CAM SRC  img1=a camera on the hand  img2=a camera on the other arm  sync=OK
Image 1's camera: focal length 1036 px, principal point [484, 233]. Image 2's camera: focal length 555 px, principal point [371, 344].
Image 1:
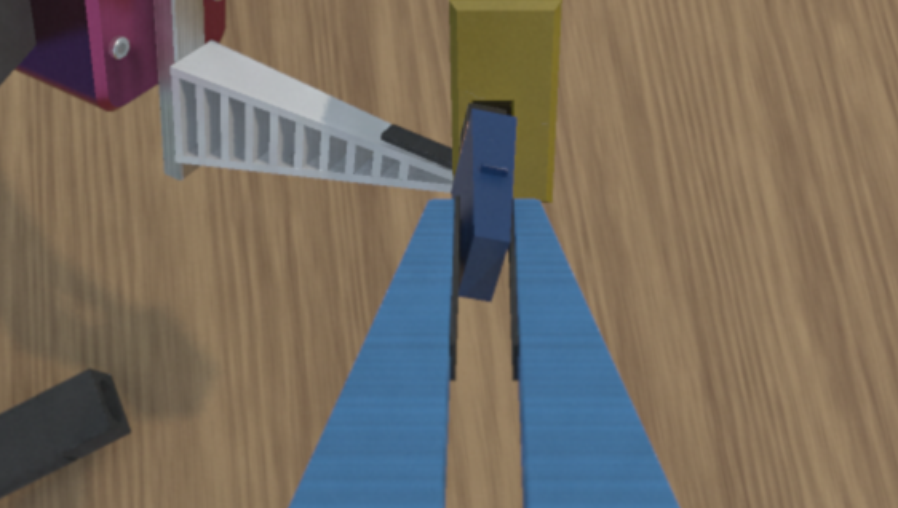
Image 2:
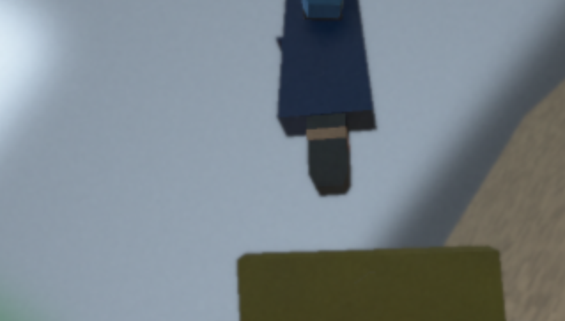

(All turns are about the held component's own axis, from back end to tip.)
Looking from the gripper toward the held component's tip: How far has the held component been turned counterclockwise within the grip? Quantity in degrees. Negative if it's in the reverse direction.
-13
